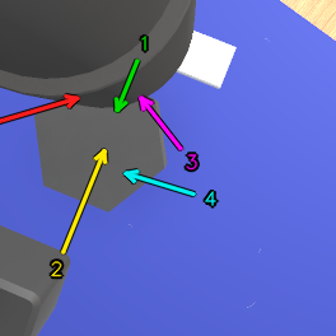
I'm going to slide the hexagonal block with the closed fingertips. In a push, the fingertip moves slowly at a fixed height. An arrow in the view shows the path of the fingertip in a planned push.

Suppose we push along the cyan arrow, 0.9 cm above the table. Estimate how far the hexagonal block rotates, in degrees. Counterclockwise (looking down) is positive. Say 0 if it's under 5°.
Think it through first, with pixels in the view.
The push goes from [193, 194] to [126, 173].
In the view, it goes mostly left.
The center of mass is at [105, 141].
The push's line passes below the center of mass.
Pushing left, below the center of mass, turns it clockwise.
Answer: -11
